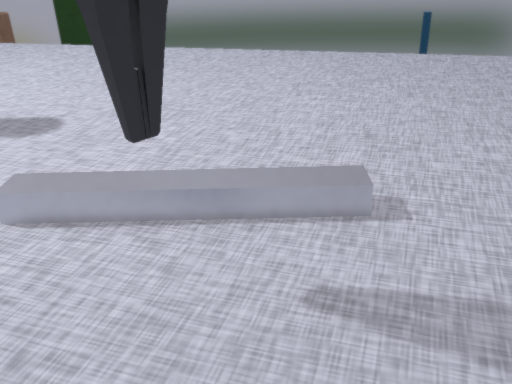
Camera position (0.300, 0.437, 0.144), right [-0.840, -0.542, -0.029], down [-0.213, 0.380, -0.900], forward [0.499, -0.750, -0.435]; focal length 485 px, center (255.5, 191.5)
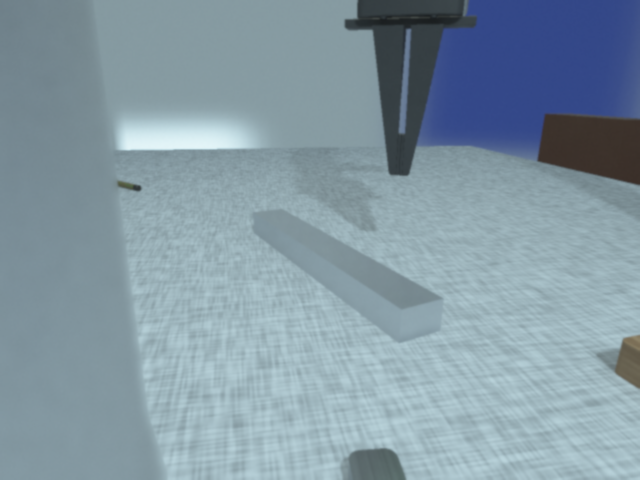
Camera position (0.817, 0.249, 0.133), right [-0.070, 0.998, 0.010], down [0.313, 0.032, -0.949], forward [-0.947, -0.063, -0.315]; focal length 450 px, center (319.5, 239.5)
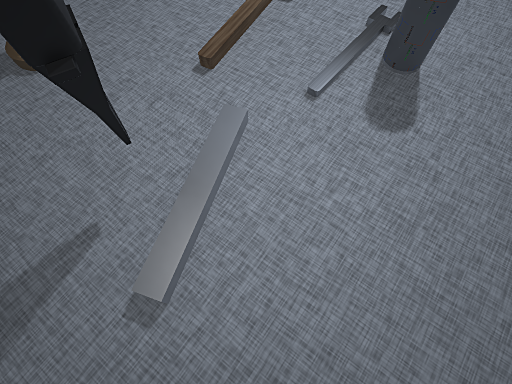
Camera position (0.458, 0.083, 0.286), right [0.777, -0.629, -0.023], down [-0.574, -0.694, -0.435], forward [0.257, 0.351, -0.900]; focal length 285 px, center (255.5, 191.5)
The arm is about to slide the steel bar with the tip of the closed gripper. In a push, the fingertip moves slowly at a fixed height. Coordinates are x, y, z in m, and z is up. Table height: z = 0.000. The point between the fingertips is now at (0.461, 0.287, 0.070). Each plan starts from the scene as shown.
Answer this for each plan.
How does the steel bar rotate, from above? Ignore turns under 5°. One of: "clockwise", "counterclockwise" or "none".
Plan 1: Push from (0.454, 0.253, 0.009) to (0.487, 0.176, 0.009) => counterclockwise
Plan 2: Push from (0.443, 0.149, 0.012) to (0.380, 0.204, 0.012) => clockwise
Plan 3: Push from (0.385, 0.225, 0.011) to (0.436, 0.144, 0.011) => counterclockwise
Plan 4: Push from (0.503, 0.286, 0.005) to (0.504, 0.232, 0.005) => clockwise
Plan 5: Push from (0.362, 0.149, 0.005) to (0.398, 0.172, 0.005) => none
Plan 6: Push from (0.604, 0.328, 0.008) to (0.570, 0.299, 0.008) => none
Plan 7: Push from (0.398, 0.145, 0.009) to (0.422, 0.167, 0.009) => none
